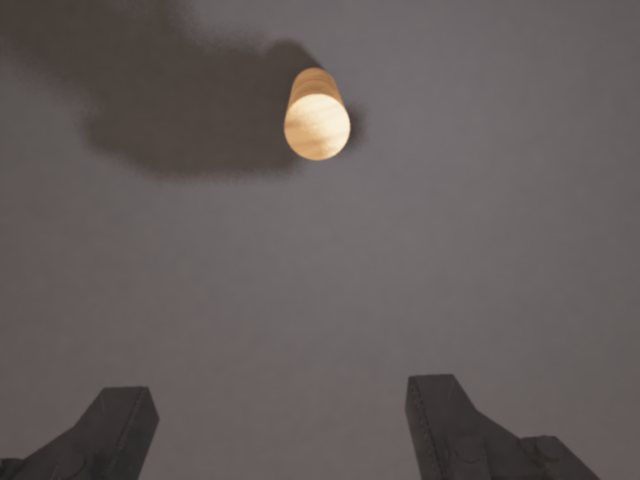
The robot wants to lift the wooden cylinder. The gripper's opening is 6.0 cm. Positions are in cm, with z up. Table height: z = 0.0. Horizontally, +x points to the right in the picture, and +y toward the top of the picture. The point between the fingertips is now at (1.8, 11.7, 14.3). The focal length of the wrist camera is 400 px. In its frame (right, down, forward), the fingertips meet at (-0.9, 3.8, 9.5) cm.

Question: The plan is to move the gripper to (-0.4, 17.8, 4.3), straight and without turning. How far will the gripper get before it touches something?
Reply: About 8.6 cm
